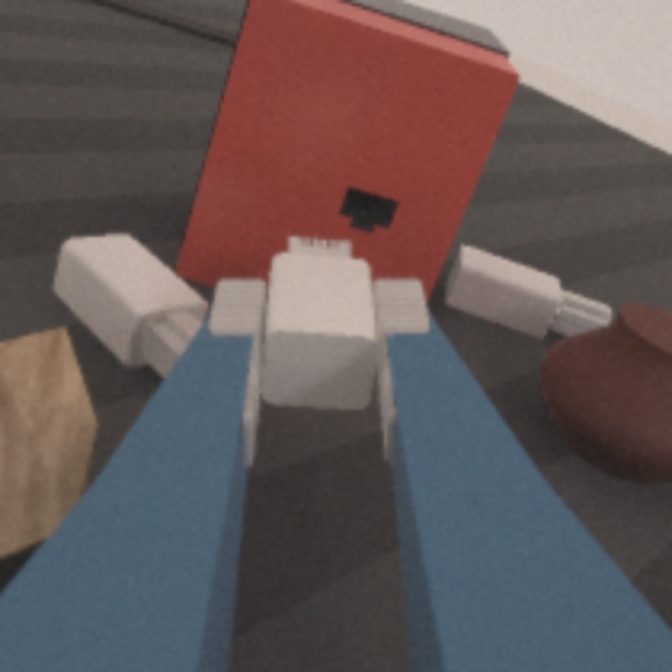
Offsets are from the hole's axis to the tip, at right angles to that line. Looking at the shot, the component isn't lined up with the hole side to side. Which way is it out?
Left

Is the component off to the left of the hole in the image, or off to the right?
It's off to the left.

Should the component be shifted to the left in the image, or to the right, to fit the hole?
It should be shifted to the right.

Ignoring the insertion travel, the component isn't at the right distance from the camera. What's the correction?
Move it farther from the camera.

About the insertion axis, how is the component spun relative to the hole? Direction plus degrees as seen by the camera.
CCW 13°
